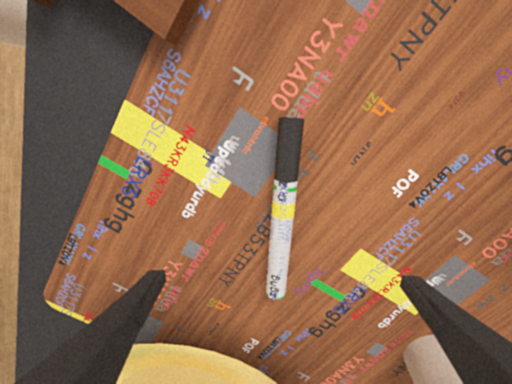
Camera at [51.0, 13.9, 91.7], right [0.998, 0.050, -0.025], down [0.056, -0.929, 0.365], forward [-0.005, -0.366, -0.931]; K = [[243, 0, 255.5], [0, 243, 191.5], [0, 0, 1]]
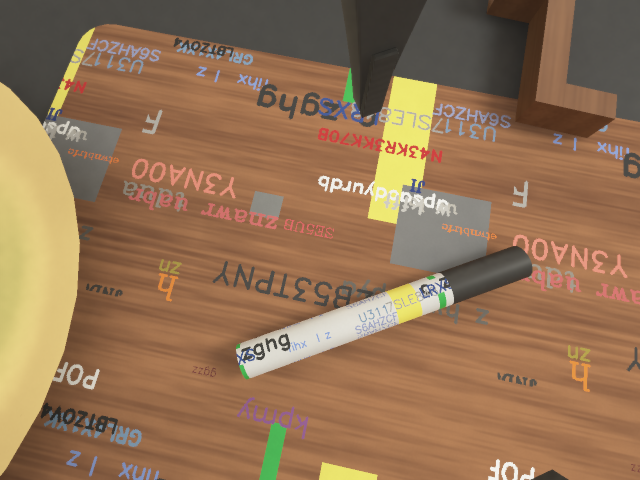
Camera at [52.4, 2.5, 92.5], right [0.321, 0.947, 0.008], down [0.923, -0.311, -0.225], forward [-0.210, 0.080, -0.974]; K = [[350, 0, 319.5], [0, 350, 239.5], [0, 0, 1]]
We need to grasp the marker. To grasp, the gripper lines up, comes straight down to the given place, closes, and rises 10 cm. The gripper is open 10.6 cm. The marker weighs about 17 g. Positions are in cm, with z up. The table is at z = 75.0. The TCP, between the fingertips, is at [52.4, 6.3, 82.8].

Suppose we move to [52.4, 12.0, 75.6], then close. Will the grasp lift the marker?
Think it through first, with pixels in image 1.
Open fingertips: [200, 128] and [365, 130]
Their height above the table: 0.6 cm
Way in: clear.
The fingers overlap it by 1.0 cm from their tips.
Width at the pads: 1.5 cm
Once gripped, the pads press on it head-on.
Weight: about 17 g
Center of mass: [282, 217], 6.2 cm horizontally from the middle of where it's gripped
The pads can hold that.
Answer: Yes

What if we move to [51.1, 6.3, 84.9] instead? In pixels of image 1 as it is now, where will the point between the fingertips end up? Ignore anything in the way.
[252, 313]

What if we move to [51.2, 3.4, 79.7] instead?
[255, 279]

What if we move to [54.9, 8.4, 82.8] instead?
[347, 241]

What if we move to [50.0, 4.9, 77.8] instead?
[239, 241]

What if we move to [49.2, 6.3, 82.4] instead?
[213, 266]

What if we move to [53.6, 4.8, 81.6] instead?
[301, 286]

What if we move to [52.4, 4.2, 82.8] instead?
[278, 312]
